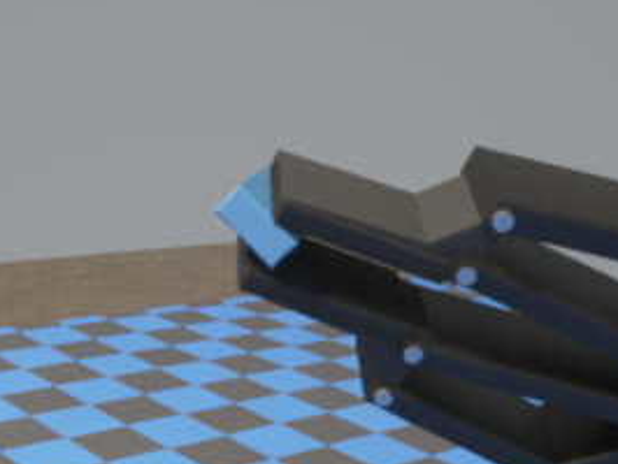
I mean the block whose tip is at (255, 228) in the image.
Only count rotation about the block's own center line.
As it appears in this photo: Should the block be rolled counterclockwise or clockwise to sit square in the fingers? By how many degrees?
16° counterclockwise
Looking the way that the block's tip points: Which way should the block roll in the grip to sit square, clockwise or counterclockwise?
clockwise
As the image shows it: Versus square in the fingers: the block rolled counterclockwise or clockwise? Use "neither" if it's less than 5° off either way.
clockwise
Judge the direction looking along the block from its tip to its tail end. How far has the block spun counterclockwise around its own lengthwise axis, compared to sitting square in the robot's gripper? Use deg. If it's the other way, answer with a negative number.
-16
